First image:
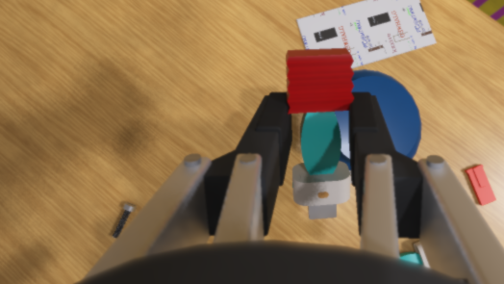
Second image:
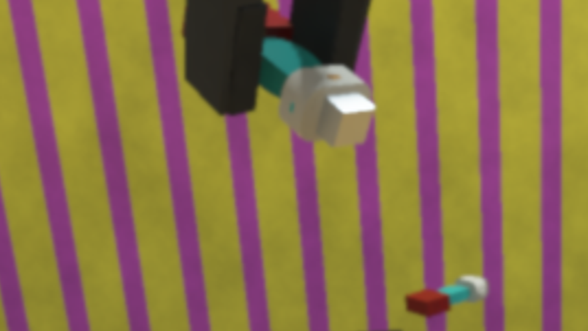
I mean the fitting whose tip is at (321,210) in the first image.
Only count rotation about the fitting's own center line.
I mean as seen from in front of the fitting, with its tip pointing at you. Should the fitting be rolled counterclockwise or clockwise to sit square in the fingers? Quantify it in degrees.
8 degrees counterclockwise
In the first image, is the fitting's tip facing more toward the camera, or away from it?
away
